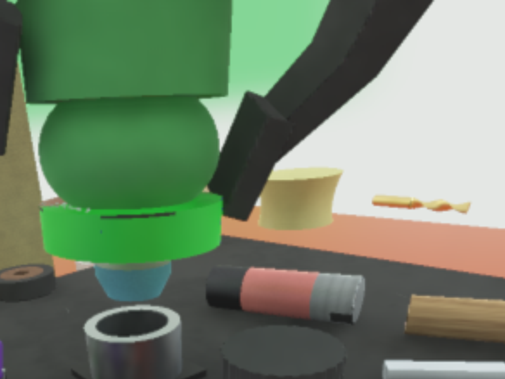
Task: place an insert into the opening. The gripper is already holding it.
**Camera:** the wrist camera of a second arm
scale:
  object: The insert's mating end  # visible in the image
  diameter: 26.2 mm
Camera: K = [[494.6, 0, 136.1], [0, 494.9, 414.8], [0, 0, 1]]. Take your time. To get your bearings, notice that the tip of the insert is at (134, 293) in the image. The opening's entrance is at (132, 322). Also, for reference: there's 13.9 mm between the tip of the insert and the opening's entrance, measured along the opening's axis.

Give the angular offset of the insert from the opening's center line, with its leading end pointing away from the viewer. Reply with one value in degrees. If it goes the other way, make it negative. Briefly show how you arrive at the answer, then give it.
If it were straight, the insert would be seen about 72° from end-on
It's seen about 73° from end-on
Its upper end leans 73 - 72 = 1° away from the viewer, so its leading end points toward the viewer
Answer: -1
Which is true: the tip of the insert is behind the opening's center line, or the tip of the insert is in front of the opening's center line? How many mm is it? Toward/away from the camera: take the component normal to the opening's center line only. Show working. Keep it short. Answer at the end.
Leading end at (134, 293), opening at (132, 322)
Gap along the axis ≈ 13.9 mm
Pushed straight in, it lands at (137, 330)
Its miss has a component of 8.3 px toward the viewer
Scale that way ≈ 1.0 px/mm
Offset = 8.3 / 1.0 = 8.3 mm
Answer: 8.3 mm in front
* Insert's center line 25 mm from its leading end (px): (131, 217)
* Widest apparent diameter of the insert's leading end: 54 px
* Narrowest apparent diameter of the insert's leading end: 16 px
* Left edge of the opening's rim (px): (97, 325)
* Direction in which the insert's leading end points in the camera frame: [0.03, 0.86, 0.51]
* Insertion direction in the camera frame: [0.09, 0.85, 0.52]
